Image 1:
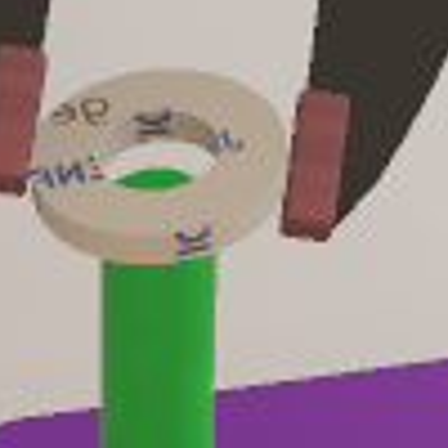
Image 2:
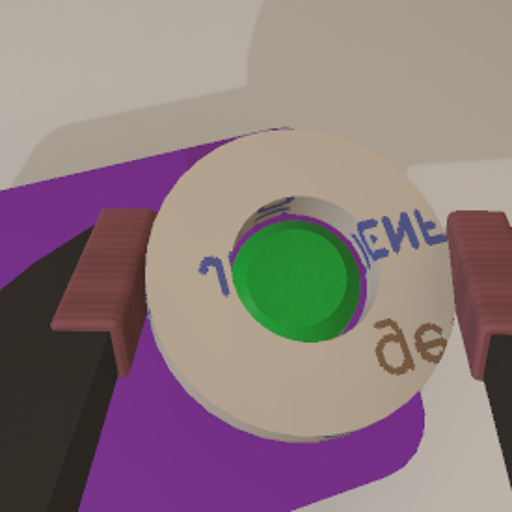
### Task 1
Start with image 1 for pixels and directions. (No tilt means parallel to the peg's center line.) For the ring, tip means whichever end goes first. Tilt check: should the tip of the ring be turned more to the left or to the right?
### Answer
left
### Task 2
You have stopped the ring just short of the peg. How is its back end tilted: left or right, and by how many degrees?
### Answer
Left, 5.8°
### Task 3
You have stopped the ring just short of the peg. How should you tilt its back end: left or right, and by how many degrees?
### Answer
Right, 5.8°
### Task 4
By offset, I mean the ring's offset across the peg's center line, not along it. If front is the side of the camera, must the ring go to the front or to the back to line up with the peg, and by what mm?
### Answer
To the front, 1.1 mm.
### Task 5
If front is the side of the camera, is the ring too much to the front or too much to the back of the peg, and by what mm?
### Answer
Too much to the back, 1.1 mm.
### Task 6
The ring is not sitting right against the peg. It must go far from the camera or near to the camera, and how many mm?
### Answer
Near to the camera, by 1.1 mm.
